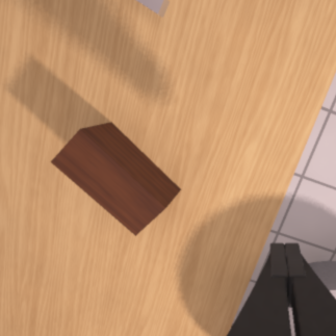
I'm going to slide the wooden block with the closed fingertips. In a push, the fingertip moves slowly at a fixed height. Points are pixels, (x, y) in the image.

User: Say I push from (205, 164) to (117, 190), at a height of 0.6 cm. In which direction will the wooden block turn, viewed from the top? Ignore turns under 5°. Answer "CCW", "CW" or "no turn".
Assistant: CW
